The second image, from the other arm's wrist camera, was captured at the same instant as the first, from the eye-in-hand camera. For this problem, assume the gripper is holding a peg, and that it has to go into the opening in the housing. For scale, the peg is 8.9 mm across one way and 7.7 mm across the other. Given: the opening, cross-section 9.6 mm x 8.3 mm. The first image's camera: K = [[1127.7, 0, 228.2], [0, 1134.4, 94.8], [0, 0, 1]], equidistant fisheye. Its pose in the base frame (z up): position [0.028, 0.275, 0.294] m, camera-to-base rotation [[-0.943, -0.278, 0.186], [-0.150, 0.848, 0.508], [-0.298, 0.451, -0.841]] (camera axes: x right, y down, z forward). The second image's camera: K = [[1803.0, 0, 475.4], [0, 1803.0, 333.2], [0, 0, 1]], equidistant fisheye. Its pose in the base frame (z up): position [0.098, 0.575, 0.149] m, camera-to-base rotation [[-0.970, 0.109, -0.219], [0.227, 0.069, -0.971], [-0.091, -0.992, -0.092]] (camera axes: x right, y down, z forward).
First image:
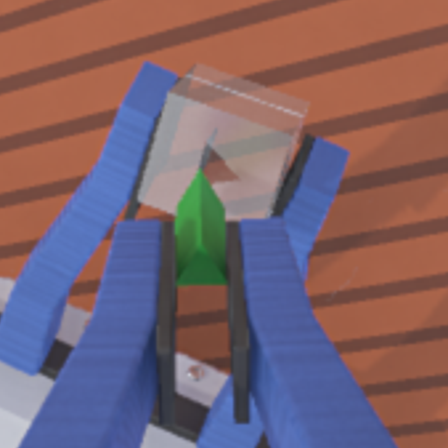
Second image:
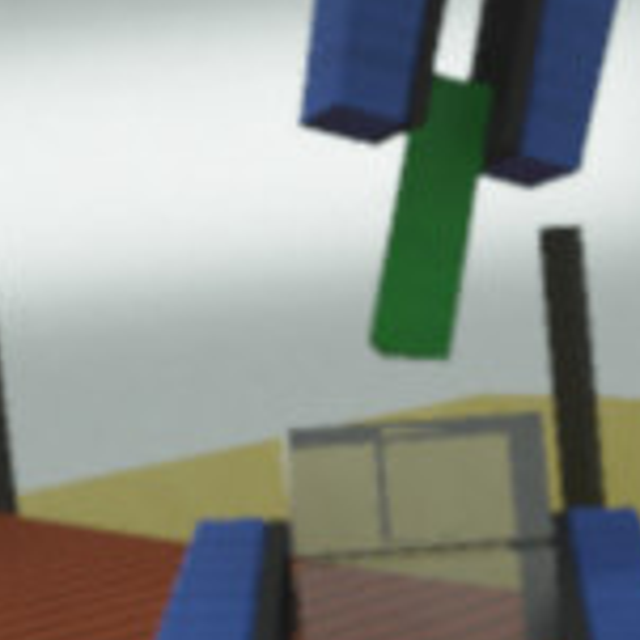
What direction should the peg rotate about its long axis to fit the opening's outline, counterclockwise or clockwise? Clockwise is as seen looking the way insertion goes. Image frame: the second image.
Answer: Counterclockwise
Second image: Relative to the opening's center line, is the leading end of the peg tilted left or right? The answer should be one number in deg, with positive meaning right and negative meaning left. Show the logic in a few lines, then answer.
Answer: Leading end at (399, 354)
20 mm back along its center line: (432, 165)
If it were straight, that would be at (384, 162)
The difference has a component of 48.1 px right
At about 9.67 px/mm, that's 48.1 / 9.67 = 5.0 mm
Its back end leans asin(5.0 / 20) = 14° that way, so its leading end points left
So: -14
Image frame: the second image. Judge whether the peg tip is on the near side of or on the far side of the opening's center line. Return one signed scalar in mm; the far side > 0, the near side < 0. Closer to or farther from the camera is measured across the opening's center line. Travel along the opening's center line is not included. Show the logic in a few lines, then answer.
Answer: The second image: leading end at (399, 354), opening at (404, 431)
The first image: leading end at (200, 193), opening at (213, 169)
Let g be the gap along the axis, d the offset away from the second image's camera, and s the offset to the right in the second image
s ≈ 0.1 mm
In the second image it looks 7.9 mm out along the axis: 1.0 g - 0.09 d = 7.9
In the first image it looks 5.0 mm out along the axis: 0.39 g - 0.91 d - 0.15 s = 5.0
Solving: g = 7.7 mm, d = -2.2 mm
So: -2.2
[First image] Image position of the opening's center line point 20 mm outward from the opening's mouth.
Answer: (187, 207)
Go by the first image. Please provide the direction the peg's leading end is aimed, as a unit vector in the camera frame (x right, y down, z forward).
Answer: [-0.03, -0.35, 0.94]
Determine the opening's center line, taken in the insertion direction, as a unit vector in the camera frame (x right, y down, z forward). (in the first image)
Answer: [0.21, -0.26, 0.94]
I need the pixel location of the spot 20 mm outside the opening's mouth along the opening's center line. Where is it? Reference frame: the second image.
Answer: (389, 239)
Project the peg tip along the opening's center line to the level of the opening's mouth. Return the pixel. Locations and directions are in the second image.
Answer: (405, 429)
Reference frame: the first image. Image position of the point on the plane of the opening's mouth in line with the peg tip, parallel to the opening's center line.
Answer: (209, 179)
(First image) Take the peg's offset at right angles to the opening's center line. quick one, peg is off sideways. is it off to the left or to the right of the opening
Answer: to the left
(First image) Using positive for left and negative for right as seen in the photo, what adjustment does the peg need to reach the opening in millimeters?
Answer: -0.7 mm
